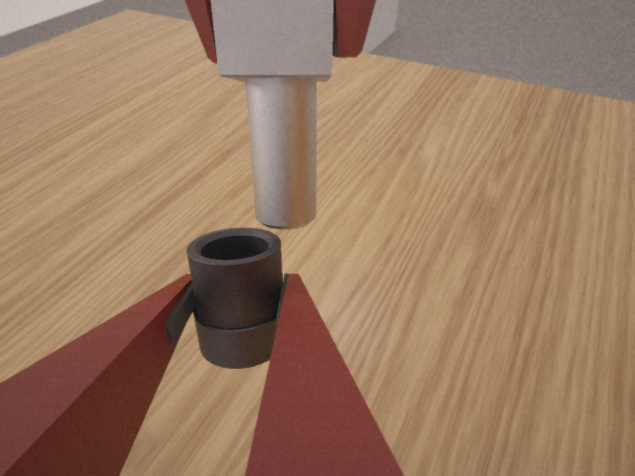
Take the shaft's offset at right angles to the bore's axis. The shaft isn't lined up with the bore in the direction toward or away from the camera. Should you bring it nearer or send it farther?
Nearer
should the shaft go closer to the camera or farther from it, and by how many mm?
closer to the camera, 5.4 mm
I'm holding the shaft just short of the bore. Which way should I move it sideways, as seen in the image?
Left.
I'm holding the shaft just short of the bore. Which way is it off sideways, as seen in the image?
Right.
